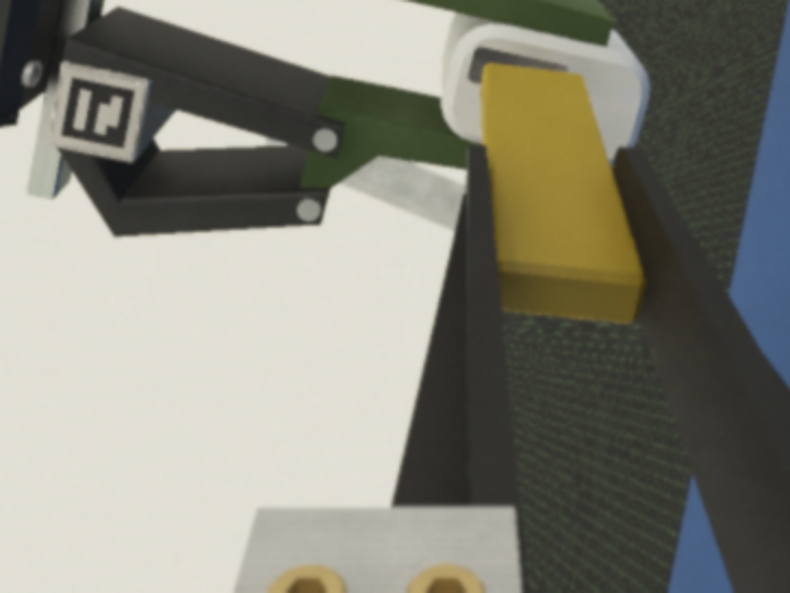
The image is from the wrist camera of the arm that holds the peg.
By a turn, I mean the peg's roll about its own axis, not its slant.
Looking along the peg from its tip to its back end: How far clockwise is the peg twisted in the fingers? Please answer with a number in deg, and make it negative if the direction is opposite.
-5.8
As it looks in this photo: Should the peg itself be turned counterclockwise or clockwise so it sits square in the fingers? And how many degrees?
5.8° counterclockwise
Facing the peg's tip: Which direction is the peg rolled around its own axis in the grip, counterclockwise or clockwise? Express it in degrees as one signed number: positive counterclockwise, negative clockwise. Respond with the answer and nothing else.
5.8
